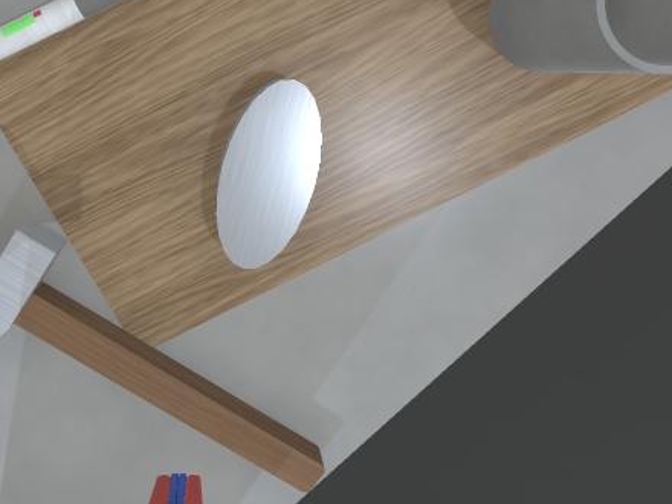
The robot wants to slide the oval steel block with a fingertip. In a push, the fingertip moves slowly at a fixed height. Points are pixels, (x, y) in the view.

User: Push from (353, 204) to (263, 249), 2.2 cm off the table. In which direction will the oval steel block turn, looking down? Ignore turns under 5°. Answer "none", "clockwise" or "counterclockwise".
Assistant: clockwise
